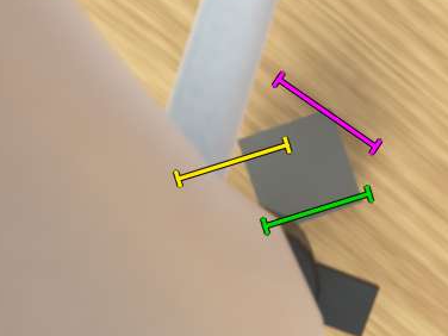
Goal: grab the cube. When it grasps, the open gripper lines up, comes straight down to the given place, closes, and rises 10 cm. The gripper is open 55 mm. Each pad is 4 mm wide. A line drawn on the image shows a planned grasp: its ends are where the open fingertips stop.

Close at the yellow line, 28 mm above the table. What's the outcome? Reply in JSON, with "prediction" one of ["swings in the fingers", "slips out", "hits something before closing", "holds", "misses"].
{"prediction": "hits something before closing"}
